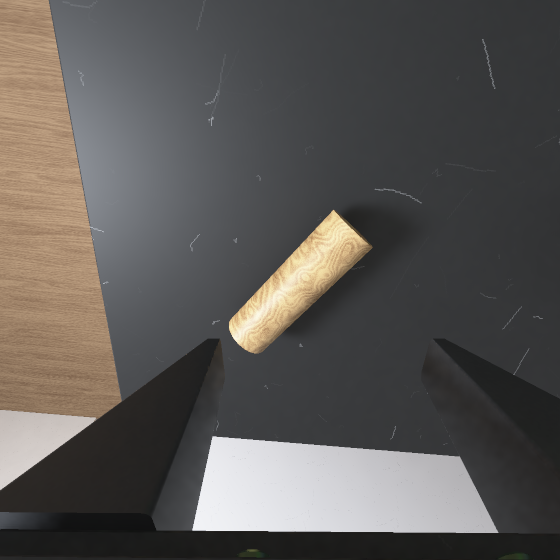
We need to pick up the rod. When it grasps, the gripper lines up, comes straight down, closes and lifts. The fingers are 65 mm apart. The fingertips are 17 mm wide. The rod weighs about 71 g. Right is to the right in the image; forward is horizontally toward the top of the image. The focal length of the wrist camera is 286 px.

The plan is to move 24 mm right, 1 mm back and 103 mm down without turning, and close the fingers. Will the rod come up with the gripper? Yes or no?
No

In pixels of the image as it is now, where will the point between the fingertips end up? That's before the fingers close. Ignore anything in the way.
(340, 251)

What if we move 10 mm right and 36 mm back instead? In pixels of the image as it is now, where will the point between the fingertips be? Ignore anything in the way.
(344, 433)

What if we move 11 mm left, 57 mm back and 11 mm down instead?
(286, 442)

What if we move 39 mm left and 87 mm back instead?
(224, 506)

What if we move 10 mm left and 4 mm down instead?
(290, 350)
